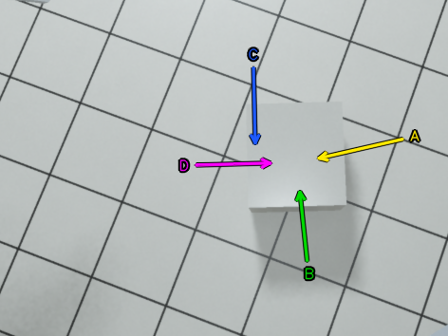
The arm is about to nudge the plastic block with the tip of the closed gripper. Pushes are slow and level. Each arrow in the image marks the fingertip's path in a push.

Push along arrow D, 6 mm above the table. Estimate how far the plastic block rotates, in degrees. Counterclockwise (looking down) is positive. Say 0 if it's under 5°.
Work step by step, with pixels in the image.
The push goes from (196, 165) to (269, 163).
In the image, it goes mostly right.
The center of mass is at (294, 159).
The push's line passes through the center of mass.
Pushing right, through the center of mass, slides it with almost no turn.
Answer: 0
